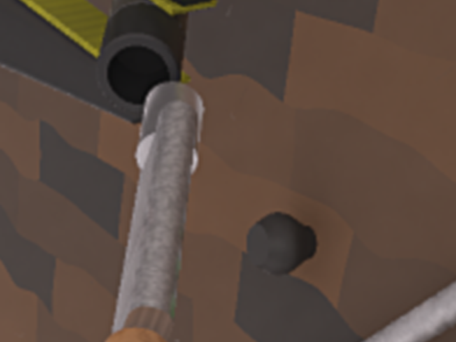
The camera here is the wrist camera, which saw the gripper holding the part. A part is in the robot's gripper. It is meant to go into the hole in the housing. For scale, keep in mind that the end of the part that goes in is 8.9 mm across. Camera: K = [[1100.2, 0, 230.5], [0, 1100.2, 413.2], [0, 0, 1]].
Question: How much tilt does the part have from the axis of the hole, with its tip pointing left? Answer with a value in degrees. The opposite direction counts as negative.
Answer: -0.7
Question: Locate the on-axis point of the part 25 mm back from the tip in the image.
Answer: [159, 205]
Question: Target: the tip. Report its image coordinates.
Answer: [174, 106]
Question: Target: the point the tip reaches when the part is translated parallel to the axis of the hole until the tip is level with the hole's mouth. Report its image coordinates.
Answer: [175, 102]
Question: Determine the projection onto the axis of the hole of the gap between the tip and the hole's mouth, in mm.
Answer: 1.3
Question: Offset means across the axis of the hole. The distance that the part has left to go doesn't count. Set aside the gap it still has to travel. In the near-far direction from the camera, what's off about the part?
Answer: It's too far from the camera.
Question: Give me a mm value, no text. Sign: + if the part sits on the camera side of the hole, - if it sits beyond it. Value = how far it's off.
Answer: -3.2
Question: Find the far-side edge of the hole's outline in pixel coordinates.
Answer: [134, 104]
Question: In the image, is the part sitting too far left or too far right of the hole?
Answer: Right
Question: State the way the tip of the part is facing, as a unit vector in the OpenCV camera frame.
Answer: [0.05, -0.74, 0.67]
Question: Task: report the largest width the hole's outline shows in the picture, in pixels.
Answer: 64
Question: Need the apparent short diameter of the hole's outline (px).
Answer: 58
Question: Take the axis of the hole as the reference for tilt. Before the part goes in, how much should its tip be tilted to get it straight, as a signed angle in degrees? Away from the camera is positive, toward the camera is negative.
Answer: +4.8°
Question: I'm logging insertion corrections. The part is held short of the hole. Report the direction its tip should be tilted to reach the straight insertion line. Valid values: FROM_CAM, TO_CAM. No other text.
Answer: FROM_CAM
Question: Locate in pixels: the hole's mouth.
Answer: [138, 75]
